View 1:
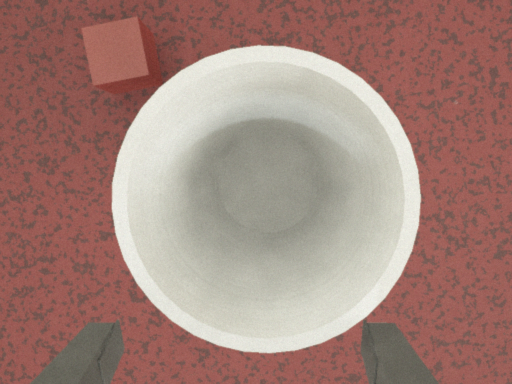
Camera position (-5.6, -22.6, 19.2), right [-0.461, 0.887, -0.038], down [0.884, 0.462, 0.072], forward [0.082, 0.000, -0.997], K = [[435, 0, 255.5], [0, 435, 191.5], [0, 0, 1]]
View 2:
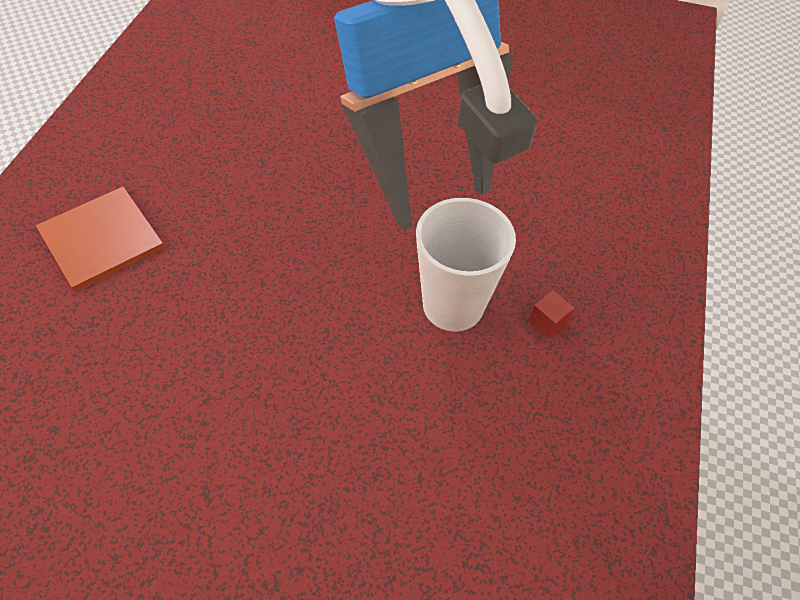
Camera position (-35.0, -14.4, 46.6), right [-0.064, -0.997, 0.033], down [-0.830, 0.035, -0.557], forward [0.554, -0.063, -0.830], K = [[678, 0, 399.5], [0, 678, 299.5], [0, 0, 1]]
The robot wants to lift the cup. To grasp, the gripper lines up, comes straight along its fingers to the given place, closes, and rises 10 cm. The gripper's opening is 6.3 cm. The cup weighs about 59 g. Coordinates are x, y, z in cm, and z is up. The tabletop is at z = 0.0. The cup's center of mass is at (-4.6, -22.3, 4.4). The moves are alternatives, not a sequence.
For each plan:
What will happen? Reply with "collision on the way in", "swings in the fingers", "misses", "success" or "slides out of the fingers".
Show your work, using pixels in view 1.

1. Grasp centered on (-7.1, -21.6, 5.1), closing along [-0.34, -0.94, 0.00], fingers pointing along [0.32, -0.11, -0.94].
Open fingertips: (254, 60) and (387, 205)
Their height above the table: 5.1 cm
Way in: clear.
The fingers overlap it by 4.1 cm from their tips.
They meet a corner or a slope.
That's too steep for friction to hold.
Answer: slides out of the fingers

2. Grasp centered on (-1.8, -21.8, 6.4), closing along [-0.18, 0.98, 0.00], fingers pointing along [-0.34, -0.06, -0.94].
Open fingertips: (136, 251) and (337, 314)
Their height above the table: 6.4 cm
Way in: clear.
The fingers overlap it by 2.8 cm from their tips.
They meet a corner or a slope.
That's too steep for friction to hold.
Answer: slides out of the fingers
